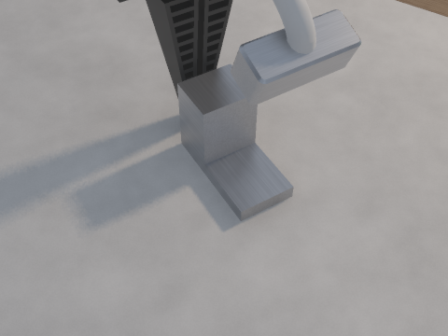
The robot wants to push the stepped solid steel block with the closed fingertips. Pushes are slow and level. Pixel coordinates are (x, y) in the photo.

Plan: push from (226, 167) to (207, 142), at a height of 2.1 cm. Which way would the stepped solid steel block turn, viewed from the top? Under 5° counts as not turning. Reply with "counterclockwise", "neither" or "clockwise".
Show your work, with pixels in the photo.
In the photo, it goes mostly up.
The center of mass is at (223, 130).
The push's line passes left of the center of mass.
Pushing up, left of the center of mass, turns it clockwise.
Answer: clockwise
